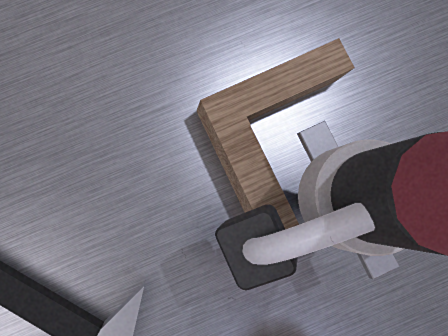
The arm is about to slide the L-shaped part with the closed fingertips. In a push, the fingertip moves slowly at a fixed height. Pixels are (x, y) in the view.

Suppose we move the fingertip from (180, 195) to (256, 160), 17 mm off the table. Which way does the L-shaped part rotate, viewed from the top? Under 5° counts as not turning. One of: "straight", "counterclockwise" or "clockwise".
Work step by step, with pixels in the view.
In the view, it goes mostly right.
The center of mass is at (263, 129).
The push's line passes below the center of mass.
Pushing right, below the center of mass, turns it counterclockwise.
Answer: counterclockwise
